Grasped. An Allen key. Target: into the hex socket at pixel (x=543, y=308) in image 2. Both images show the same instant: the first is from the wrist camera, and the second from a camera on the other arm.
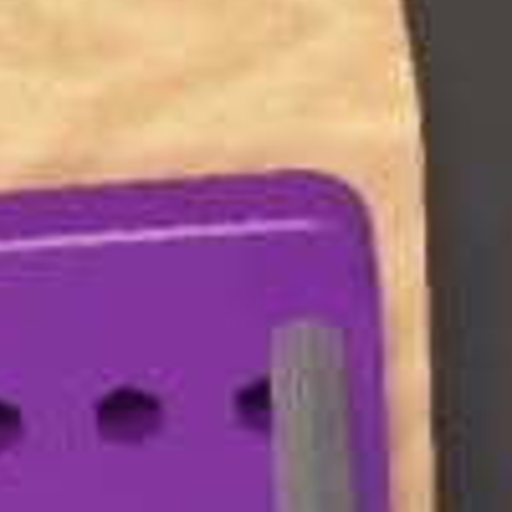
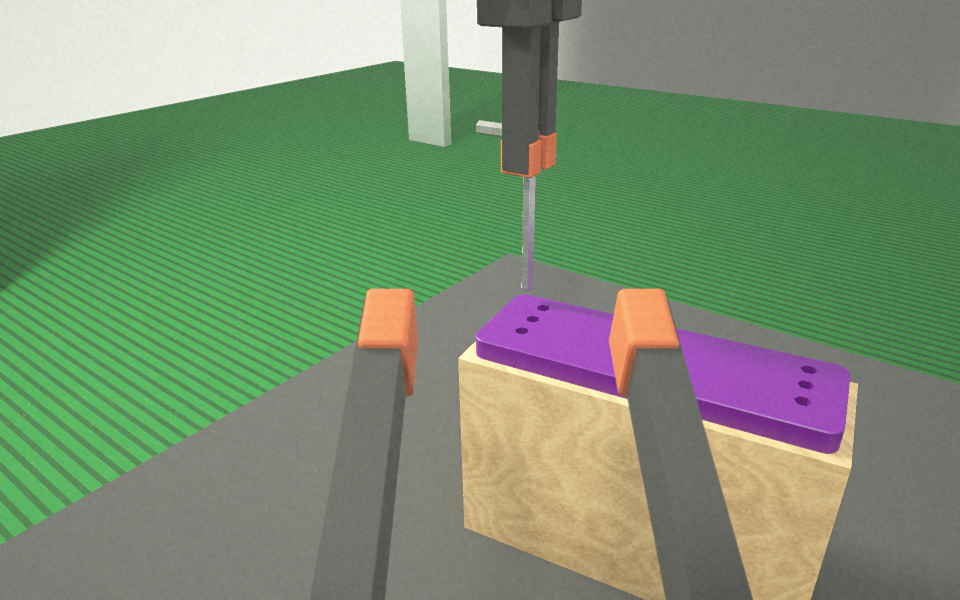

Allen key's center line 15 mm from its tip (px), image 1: (310, 445)
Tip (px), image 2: (527, 288)
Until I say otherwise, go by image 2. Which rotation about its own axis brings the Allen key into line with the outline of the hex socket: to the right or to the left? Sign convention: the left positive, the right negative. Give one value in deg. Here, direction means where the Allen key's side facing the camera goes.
-5
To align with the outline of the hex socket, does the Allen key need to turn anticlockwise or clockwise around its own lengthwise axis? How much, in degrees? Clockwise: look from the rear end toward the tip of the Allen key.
5 degrees anticlockwise
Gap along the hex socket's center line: 7.1 mm
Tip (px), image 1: (305, 346)
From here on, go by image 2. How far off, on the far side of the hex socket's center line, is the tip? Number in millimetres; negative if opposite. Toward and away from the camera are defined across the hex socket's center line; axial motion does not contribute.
7.6
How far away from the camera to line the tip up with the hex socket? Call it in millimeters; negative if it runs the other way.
-7.6
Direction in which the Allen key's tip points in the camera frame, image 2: [0.01, 0.88, 0.47]
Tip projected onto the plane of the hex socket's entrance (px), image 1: (303, 303)
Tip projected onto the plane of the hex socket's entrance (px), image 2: (527, 300)
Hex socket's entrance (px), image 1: (270, 407)
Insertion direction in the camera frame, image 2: [0.01, 0.88, 0.47]
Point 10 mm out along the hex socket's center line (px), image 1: (272, 470)
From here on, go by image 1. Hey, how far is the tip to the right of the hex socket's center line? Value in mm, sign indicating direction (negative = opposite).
3.3
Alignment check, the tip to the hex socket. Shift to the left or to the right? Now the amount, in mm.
3.3 mm left
